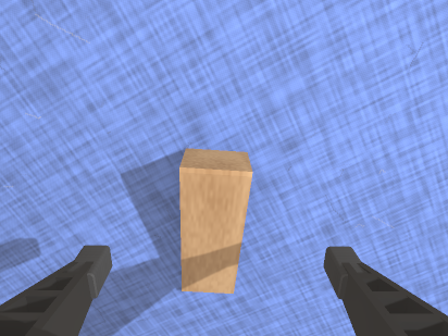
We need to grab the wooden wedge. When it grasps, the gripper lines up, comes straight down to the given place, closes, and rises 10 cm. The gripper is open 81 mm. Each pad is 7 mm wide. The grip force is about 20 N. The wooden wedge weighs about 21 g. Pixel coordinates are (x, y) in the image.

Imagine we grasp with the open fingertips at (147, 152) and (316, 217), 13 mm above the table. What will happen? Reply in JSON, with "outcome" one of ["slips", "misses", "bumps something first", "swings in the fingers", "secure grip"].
{"outcome": "secure grip"}
